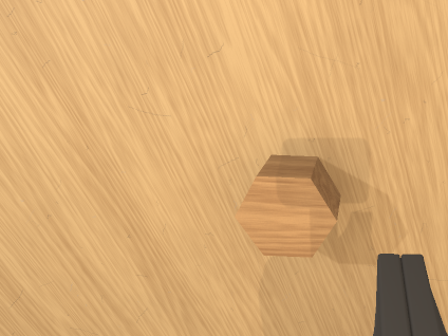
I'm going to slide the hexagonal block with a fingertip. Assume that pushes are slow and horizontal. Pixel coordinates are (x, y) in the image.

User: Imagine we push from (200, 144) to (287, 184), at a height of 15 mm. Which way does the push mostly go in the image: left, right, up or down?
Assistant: right

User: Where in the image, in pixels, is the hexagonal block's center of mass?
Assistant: (291, 205)

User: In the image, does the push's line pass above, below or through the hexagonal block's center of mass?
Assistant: Above it

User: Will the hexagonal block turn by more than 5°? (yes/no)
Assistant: yes
